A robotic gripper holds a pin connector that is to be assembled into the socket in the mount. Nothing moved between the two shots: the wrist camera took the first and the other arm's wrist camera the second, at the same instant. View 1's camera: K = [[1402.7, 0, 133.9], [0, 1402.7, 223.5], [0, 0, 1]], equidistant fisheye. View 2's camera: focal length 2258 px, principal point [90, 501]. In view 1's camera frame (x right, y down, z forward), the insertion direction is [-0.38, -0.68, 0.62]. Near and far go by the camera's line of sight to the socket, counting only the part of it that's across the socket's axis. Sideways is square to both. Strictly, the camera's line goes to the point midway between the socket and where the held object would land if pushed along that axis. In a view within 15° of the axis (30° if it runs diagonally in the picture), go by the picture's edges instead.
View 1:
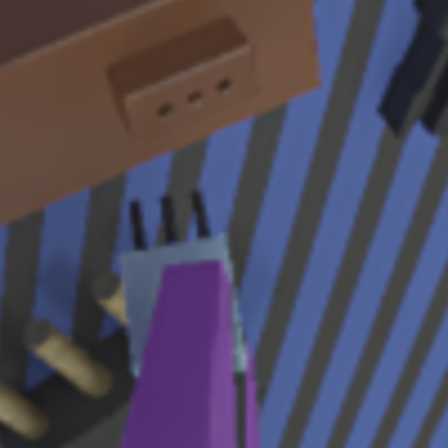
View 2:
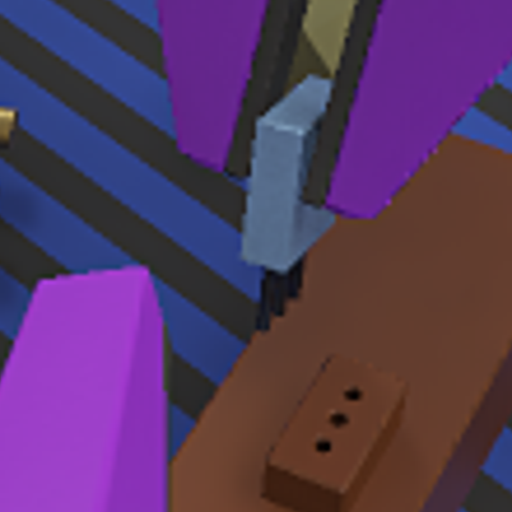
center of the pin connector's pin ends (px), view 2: [278, 312]

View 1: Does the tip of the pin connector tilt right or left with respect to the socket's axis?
right

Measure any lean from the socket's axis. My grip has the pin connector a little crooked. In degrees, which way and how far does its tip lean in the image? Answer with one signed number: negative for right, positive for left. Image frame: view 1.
-17.8°
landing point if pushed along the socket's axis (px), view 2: [275, 335]

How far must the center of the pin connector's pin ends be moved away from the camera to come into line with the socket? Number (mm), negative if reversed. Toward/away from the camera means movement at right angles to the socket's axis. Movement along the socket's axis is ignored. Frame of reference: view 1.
-8

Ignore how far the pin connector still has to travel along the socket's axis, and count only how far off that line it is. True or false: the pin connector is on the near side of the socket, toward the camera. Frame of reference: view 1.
False
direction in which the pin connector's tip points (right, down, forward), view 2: [-0.07, 0.81, 0.58]
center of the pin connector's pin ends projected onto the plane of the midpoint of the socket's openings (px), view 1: [154, 178]
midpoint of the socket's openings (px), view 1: [195, 98]
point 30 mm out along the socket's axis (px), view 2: [369, 187]

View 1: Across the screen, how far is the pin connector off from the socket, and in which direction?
8 mm to the left

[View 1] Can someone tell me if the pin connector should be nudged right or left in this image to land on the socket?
It should be nudged right.
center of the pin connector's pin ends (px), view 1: [165, 198]
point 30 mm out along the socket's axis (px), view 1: [323, 297]
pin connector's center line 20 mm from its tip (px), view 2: [304, 120]

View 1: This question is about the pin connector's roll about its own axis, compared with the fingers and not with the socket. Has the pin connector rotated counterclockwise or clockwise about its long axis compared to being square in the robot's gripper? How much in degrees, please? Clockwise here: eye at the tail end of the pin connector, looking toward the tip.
clockwise, 4.0 degrees

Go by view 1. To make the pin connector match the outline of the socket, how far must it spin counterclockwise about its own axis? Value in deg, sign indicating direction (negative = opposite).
+0.3
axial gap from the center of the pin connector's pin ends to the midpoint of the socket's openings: 3 mm
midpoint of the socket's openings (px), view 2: [338, 418]

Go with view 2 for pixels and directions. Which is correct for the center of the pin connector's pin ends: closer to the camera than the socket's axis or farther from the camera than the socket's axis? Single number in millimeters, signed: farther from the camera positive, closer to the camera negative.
+9

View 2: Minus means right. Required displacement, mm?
-7 mm

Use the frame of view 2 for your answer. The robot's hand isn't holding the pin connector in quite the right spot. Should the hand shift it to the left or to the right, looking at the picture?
It should shift it to the right.
